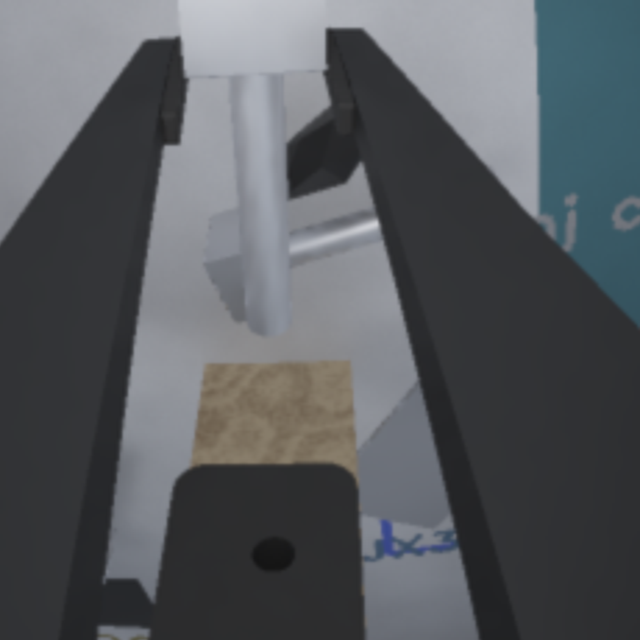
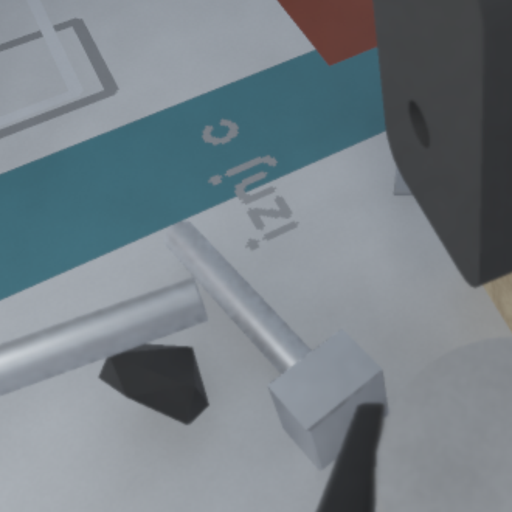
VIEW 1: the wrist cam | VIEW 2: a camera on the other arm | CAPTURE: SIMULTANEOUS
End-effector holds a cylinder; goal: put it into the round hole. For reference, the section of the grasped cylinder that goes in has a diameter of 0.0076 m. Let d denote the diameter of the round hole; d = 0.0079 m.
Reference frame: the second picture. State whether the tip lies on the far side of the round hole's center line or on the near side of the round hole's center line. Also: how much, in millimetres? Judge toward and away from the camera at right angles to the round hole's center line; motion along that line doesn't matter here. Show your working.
The second picture: tip at (200, 298), round hole at (419, 124)
The first picture: tip at (269, 321), round hole at (273, 554)
Let g be the gap along the axis, d the offset away from the second picture's camera, and s the offset downward in the second picture
s ≈ 13.9 mm
In the second picture it looks 43.0 mm out along the axis: 0.96 g + 0.27 d - 0.01 s = 43.0
In the first picture it looks 4.1 mm across the axis (right is positive): 0.74 d - 0.67 s = 4.1
Solving: g = 39.8 mm, d = 18.1 mm
Answer: Far side, 18.1 mm
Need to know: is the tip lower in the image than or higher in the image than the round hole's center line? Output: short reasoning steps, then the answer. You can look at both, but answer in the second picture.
Tip at (200, 298), round hole at (419, 124)
Gap along the axis ≈ 39.8 mm
Pushed straight in, it lands at (422, 213)
Its miss has a component of 84.7 px toward the bottom of the picture
Scale that way ≈ 6.1 px/mm
Offset = 84.7 / 6.1 = 13.9 mm
Answer: Lower
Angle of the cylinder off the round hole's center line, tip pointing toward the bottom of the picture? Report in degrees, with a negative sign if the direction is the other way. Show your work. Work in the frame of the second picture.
Tip at (200, 298)
30 mm back along its center line: (11, 366)
If it were straight, that would be at (12, 370)
The difference has a component of 4.7 px toward the top of the picture
At about 6.47 px/mm, that's 4.7 / 6.47 = 0.7 mm
Its rear end leans asin(0.7 / 30) = 1° that way, so its tip points toward the bottom of the picture
Answer: +1
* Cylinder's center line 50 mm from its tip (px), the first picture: (254, 47)
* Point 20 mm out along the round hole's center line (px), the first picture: (266, 496)
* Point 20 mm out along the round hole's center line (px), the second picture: (296, 167)
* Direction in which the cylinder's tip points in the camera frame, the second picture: [0.92, -0.32, 0.23]
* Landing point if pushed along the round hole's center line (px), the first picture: (282, 460)
